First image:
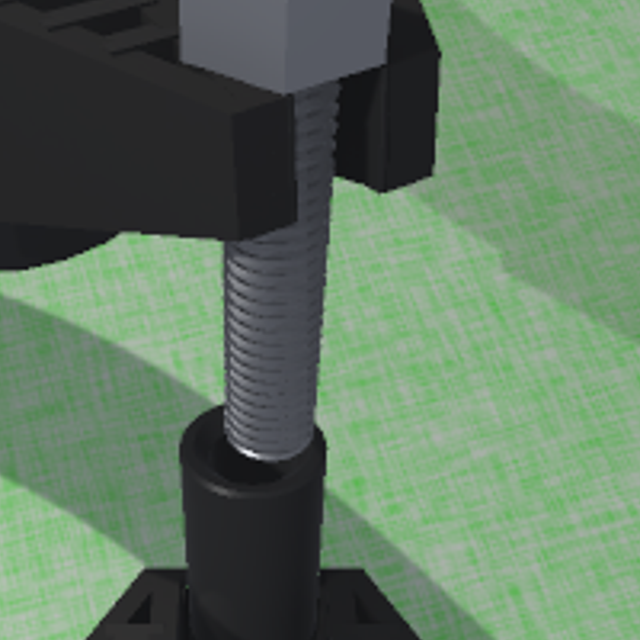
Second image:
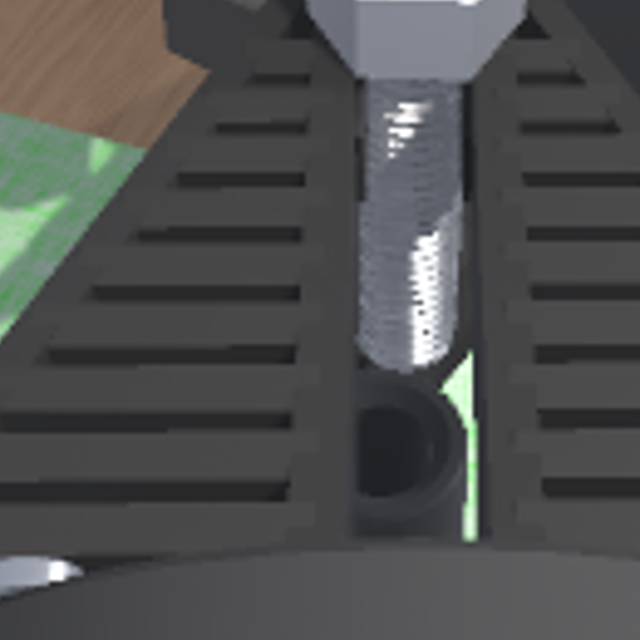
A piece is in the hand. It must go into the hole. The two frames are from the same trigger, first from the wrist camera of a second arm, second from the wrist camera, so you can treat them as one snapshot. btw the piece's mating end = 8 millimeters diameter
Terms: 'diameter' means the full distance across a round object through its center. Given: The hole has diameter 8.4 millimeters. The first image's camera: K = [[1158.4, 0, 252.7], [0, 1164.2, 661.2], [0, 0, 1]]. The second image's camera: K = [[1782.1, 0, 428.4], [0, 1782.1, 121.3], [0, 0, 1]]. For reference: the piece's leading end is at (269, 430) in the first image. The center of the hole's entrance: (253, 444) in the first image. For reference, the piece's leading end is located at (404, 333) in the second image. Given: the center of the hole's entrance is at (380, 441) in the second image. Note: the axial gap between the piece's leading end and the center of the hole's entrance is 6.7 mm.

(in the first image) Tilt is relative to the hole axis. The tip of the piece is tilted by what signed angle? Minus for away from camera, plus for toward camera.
-4.2°

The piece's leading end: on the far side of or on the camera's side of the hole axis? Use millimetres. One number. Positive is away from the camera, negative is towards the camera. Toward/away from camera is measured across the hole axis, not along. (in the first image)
-6

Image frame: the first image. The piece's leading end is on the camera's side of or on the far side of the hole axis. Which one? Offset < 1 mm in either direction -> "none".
Camera's side

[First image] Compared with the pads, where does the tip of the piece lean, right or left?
Right

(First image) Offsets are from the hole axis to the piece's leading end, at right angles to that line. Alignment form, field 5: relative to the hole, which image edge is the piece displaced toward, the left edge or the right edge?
Right edge

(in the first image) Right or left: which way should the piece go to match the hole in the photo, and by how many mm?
Left, 2 mm
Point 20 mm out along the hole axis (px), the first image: (253, 254)
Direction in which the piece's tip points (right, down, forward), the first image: [-0.01, 0.57, 0.82]
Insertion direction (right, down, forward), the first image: [0.00, 0.62, 0.78]
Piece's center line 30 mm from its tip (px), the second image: (413, 61)
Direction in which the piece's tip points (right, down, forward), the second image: [-0.03, 0.70, 0.71]
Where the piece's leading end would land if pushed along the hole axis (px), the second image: (404, 379)
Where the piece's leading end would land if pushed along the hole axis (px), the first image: (268, 487)

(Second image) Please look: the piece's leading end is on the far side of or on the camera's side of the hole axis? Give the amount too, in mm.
Far side, 6 mm

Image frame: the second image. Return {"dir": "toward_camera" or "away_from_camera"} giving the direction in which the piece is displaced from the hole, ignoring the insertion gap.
{"dir": "away_from_camera"}
